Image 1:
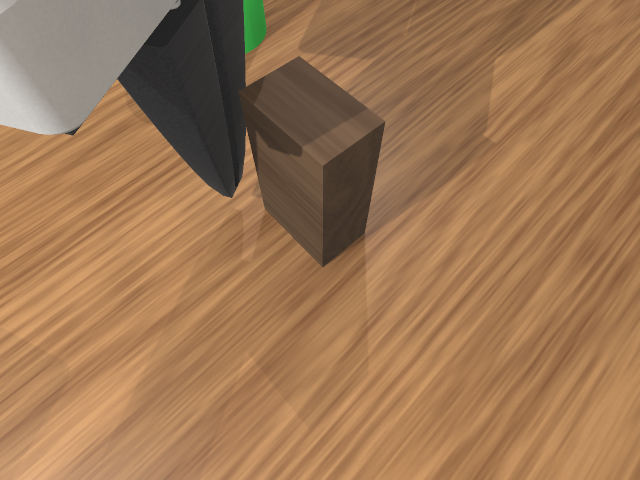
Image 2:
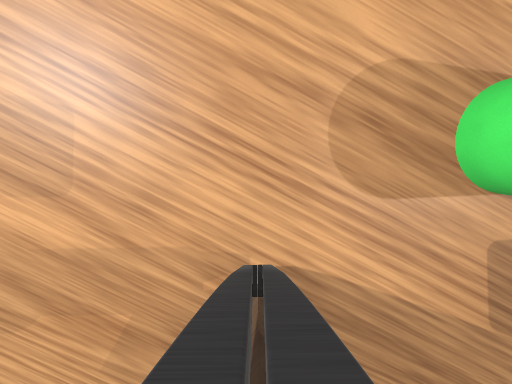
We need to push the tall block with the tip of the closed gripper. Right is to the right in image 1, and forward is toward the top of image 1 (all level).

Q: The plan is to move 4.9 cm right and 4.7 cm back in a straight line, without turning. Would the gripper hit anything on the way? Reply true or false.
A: true
